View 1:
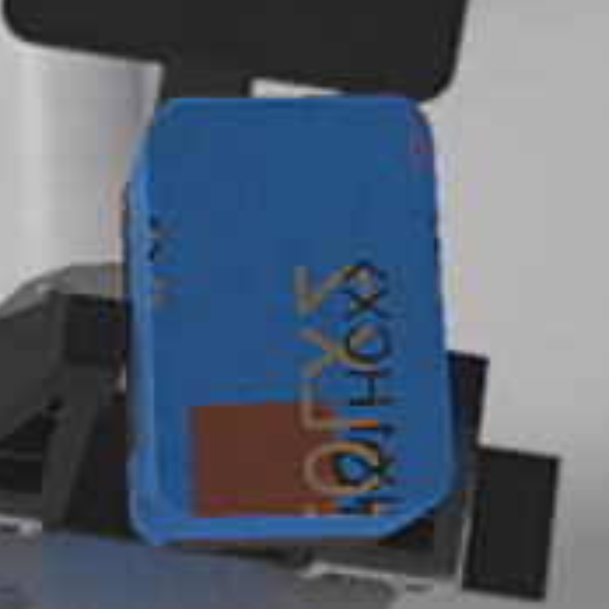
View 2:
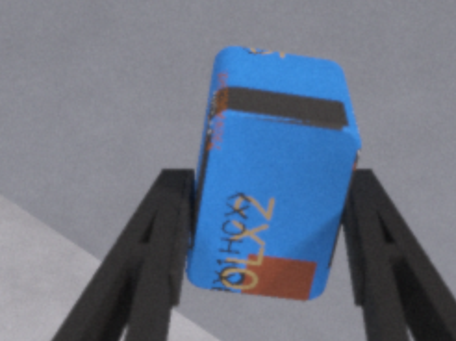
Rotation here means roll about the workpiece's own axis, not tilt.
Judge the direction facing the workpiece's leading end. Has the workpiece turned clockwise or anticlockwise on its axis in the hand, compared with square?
anticlockwise
